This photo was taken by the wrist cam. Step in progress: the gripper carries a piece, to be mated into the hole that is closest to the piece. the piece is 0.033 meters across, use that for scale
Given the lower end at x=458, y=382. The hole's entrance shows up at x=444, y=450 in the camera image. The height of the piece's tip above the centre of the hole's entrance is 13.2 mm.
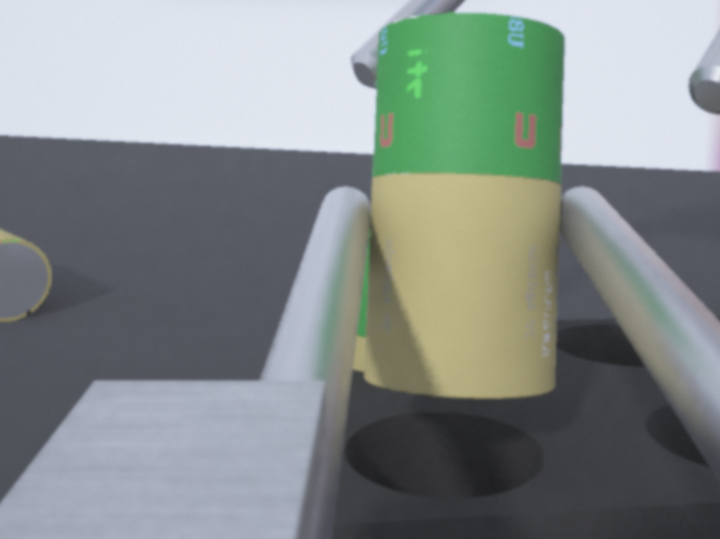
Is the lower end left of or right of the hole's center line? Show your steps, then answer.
Lower end at x=458, y=382, hole at x=444, y=450
Gap along the axis ≈ 13.2 mm
Pushed straight in, it lands at x=456, y=454
Its miss has a component of 12.4 px right
Scale that way ≈ 5.65 px/mm
Offset = 12.4 / 5.65 = 2.2 mm
=> Right
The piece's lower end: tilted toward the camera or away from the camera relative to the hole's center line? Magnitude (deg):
Toward, 11°
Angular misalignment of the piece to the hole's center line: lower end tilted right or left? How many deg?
Left, 1°
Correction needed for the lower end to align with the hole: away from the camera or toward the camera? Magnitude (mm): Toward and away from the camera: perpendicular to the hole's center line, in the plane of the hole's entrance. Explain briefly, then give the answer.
Lower end at x=458, y=382, hole at x=444, y=450
Gap along the axis ≈ 13.2 mm
Pushed straight in, it lands at x=456, y=454
Its miss has a component of 3.8 px toward the camera
Scale that way ≈ 2.42 px/mm
Offset = 3.8 / 2.42 = 1.6 mm
=> Away, 1.6 mm
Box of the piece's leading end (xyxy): [364, 368, 554, 400]
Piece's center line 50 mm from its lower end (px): x=468, y=98
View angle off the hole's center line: 66°
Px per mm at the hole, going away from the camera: 2.4
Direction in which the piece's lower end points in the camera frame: [-0.04, 1.00, -0.05]
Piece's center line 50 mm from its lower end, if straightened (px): x=466, y=93
